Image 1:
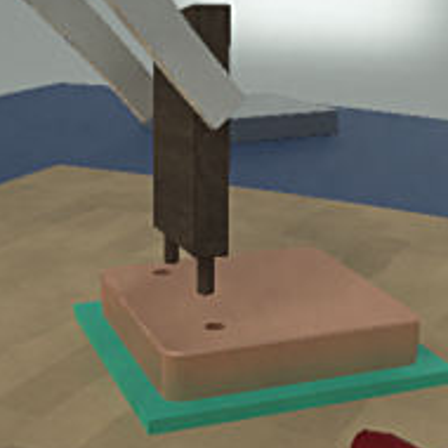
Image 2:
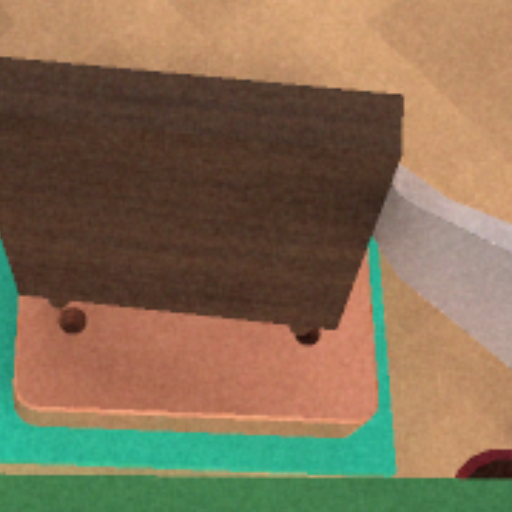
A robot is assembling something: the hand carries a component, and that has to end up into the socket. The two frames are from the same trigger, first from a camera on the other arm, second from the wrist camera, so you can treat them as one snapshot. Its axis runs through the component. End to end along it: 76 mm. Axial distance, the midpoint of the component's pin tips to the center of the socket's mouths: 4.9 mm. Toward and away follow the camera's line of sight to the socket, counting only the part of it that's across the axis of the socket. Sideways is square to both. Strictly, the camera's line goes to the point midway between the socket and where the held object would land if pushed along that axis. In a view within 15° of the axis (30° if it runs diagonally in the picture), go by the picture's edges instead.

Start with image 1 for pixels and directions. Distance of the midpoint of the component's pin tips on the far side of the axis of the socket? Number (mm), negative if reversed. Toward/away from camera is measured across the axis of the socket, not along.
3
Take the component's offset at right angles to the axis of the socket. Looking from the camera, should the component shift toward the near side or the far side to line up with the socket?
Near side
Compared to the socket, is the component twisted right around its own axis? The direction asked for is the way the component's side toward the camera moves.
no
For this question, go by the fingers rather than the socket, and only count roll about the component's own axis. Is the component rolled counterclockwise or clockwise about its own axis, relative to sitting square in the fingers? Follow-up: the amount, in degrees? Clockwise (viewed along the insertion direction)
clockwise, 6°
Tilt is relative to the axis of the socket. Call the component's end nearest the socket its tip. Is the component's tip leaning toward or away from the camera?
It's leaning toward the camera.
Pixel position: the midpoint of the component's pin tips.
(187, 277)
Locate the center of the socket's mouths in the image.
(186, 297)
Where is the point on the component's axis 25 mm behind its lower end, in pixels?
(187, 191)
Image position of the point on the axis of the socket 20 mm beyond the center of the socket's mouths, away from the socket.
(186, 231)
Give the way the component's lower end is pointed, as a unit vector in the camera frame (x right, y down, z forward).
[-0.01, 0.96, 0.29]
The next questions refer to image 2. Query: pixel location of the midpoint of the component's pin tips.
(178, 311)
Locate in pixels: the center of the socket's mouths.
(191, 326)
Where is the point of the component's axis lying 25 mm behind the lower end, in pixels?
(179, 259)
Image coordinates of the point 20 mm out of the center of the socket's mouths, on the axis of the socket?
(206, 292)
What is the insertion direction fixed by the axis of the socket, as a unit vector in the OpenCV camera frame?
[-0.11, 0.41, 0.90]
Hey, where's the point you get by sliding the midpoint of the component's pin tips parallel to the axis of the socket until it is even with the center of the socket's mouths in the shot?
(175, 319)
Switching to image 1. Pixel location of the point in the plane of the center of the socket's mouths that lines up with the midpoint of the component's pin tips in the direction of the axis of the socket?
(187, 293)
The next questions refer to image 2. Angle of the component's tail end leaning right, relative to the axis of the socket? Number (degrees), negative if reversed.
-8
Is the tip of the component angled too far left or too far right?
Too far right
